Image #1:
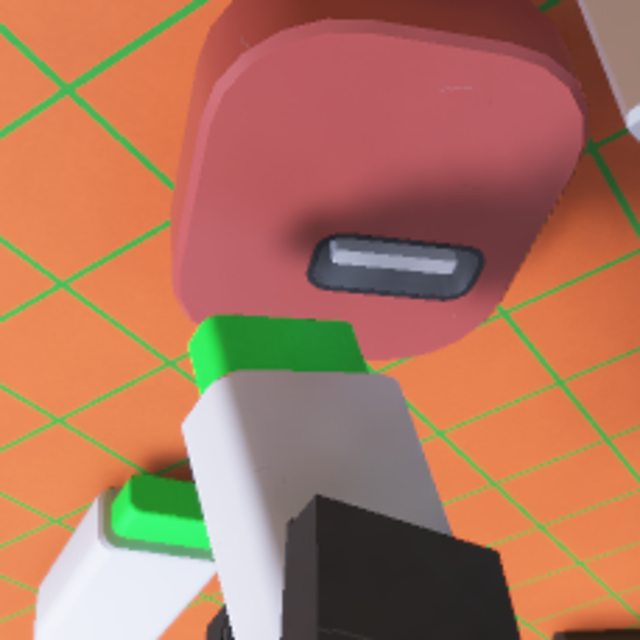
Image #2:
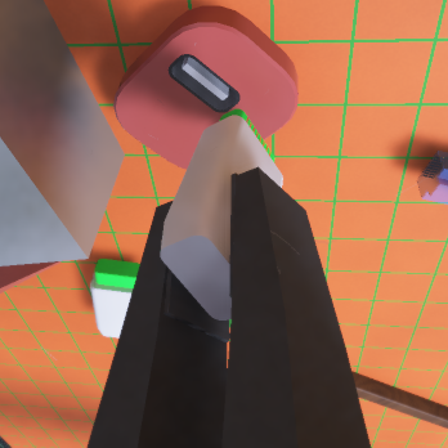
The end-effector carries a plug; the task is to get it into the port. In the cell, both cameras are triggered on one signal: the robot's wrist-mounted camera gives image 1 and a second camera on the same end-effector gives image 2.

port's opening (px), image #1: (396, 268)
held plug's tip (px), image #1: (271, 335)
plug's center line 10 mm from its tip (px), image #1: (300, 429)
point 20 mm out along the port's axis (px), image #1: (429, 436)
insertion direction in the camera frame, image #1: [-0.12, -0.83, 0.55]
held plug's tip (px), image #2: (247, 139)
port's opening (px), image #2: (204, 84)
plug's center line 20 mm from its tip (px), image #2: (233, 192)
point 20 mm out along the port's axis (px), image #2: (192, 144)
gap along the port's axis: 8.7 mm
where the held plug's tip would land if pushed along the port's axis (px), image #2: (249, 114)
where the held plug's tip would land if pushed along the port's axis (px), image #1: (264, 264)
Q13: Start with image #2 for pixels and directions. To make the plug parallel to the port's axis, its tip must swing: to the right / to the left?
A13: left
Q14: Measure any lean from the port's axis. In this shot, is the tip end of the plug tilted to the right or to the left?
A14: It's tilted to the right.
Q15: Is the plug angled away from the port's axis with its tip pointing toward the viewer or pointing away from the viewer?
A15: away
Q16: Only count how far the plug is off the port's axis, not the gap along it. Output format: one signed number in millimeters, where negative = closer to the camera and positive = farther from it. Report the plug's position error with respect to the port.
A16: 6.7
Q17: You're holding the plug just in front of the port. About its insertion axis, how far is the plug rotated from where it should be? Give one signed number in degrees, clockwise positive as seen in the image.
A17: +12°
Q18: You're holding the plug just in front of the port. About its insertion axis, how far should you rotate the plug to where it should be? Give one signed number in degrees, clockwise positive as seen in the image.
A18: -12°
